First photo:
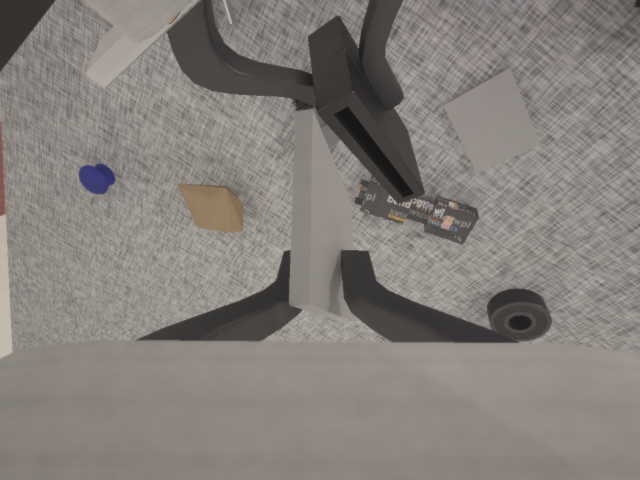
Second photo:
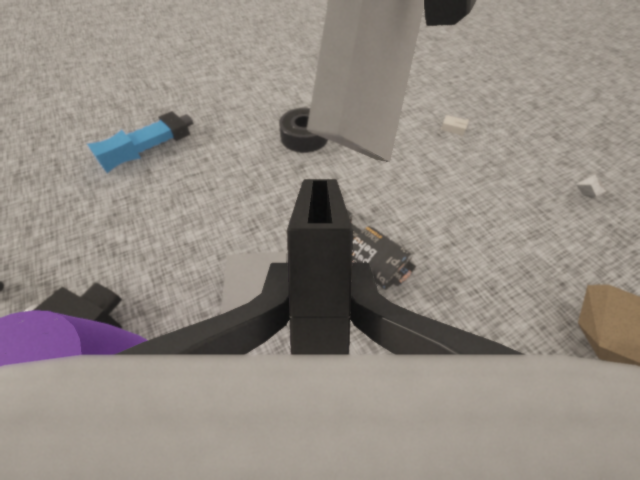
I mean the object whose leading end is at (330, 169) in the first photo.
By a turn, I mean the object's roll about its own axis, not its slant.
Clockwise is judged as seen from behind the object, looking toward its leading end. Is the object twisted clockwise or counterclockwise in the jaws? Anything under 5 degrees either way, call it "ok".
Counterclockwise
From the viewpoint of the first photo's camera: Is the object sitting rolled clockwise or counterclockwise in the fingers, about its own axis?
Counterclockwise
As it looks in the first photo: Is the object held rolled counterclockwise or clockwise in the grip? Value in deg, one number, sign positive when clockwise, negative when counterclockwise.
-13
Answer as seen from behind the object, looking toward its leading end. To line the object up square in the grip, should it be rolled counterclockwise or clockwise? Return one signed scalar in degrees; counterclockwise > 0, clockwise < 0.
-13
